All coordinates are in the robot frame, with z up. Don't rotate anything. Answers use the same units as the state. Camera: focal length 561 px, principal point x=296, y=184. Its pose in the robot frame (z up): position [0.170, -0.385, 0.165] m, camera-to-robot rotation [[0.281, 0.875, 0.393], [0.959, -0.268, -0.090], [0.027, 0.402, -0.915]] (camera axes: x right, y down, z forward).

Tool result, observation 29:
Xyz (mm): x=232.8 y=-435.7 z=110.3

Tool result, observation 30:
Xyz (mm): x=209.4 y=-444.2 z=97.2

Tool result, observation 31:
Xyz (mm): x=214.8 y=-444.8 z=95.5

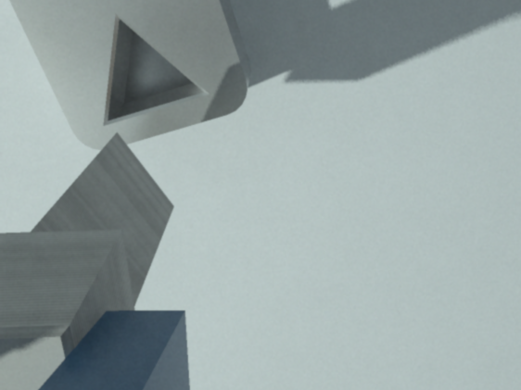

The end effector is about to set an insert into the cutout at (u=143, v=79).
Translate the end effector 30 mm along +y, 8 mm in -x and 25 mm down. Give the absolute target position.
x=206.8 y=-414.8 z=70.5

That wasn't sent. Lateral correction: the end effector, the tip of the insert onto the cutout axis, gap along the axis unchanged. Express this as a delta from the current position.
x=-22.5 y=8.9 z=0.0

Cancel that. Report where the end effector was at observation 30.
x=209.4 y=-444.2 z=97.2
